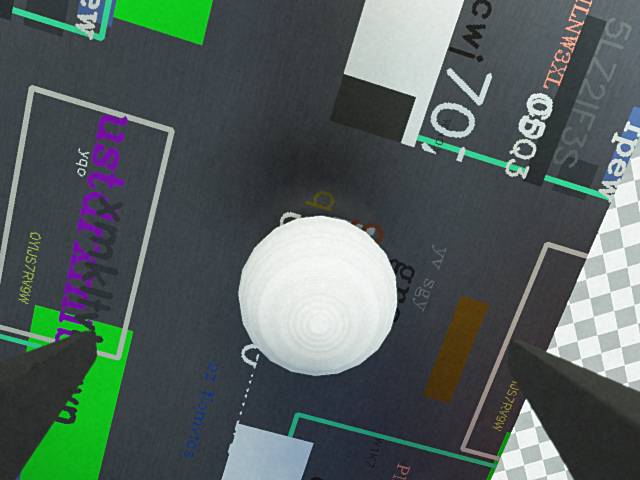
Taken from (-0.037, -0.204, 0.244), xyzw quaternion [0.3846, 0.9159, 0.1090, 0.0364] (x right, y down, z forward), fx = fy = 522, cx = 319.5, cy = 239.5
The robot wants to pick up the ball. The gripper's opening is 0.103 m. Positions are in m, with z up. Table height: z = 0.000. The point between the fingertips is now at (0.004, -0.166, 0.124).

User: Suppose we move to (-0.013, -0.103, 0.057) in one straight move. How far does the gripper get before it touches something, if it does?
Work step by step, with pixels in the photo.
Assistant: Path of the gripper's tip: (304, 348) to (452, 348)
Height above the table: 0.124 m to 0.057 m
After 0.082 m, a finger hits the ball at (303, 337).
Answer: About 0.082 m

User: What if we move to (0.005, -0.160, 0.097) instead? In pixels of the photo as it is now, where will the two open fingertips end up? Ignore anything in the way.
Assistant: (146, 319) and (487, 327)

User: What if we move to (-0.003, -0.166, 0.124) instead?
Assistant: (116, 322) and (532, 332)

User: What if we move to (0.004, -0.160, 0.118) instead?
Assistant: (123, 348) and (516, 357)

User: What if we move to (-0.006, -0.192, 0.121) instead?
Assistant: (41, 239) and (467, 250)
